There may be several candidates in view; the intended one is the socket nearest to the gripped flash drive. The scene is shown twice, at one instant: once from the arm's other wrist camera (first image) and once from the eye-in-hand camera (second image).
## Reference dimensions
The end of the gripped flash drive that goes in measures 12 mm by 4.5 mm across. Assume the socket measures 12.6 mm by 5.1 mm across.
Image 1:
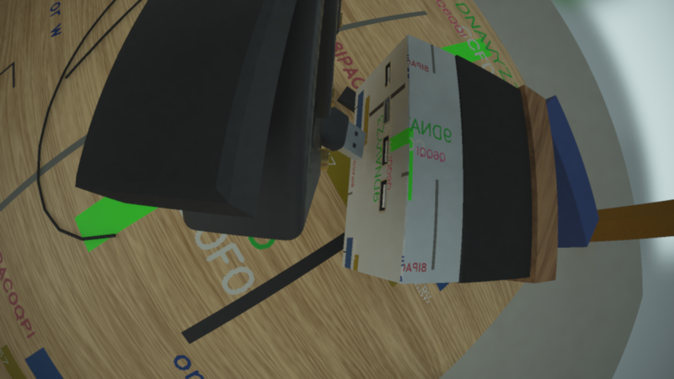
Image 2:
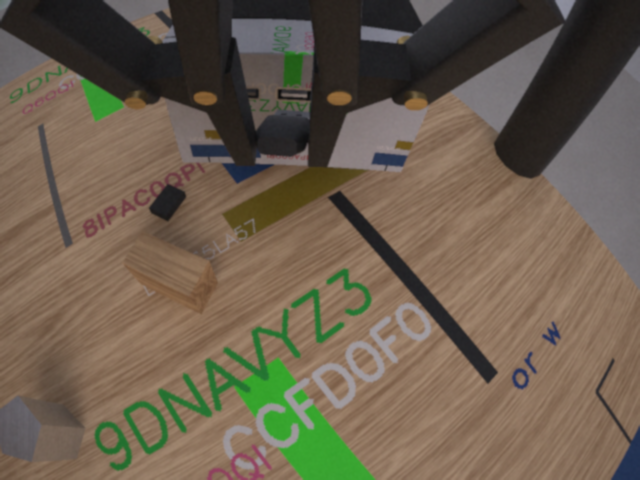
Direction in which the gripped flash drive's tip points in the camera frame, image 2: [0.09, -0.58, 0.81]
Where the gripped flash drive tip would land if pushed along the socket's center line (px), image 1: (384, 151)
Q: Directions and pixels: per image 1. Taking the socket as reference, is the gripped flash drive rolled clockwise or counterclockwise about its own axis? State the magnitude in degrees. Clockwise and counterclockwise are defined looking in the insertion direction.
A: 3° counterclockwise
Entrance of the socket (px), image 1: (385, 150)
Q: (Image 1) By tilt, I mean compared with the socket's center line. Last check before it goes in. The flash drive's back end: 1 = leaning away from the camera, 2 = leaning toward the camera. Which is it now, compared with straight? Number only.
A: 2
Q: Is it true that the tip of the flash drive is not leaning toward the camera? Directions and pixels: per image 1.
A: Yes
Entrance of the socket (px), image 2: (294, 94)
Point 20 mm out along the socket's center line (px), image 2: (292, 131)
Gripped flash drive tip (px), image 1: (360, 146)
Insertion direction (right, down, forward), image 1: [0.94, 0.14, 0.32]
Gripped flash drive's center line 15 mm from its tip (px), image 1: (334, 130)
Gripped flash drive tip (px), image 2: (293, 116)
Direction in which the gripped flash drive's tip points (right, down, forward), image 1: [0.68, 0.31, 0.66]
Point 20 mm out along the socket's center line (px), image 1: (341, 140)
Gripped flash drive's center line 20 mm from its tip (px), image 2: (283, 134)
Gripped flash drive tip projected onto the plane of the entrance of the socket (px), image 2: (294, 97)
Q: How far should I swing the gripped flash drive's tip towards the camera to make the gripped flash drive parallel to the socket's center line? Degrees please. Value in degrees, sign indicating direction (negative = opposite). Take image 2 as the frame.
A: 25
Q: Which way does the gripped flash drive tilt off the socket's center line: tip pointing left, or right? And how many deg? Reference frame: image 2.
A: 8° right
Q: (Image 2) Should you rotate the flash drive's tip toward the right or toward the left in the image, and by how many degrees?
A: Toward the left, 8°
